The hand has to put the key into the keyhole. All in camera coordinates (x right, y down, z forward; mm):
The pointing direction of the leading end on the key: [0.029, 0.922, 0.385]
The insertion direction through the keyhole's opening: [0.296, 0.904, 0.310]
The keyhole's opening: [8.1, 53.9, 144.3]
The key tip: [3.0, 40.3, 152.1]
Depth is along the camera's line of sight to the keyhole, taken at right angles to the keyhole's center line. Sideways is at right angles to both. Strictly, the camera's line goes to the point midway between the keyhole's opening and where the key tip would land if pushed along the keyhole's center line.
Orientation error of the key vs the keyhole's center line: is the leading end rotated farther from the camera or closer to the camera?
farther
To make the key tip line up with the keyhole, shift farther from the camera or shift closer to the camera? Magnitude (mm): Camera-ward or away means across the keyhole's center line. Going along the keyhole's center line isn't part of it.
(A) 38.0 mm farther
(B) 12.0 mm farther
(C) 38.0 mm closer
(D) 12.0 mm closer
D
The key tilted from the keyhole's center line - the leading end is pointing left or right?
left
